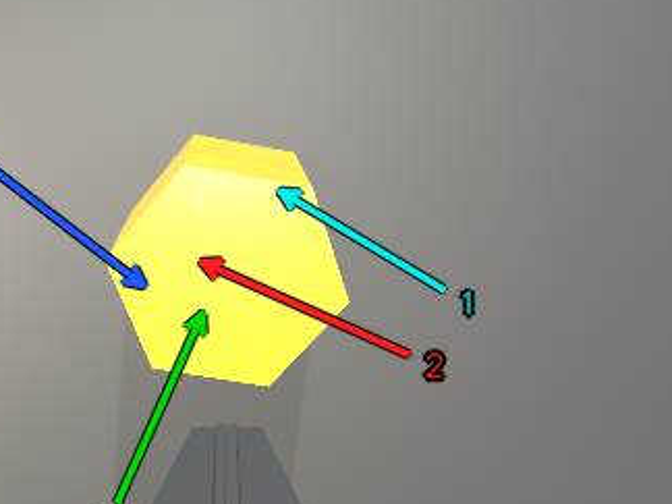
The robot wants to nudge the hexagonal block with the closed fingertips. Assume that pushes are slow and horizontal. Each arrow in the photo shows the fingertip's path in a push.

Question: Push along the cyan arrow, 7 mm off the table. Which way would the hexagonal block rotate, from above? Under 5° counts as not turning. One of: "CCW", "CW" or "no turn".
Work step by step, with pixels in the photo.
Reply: The push goes from [442, 288] to [280, 191].
In the photo, it goes mostly left.
The center of mass is at [228, 252]. Projected to the push's height, it's at [228, 237].
The push's line passes above the center of mass.
Pushing left, above the center of mass, turns it counterclockwise.
Answer: CCW
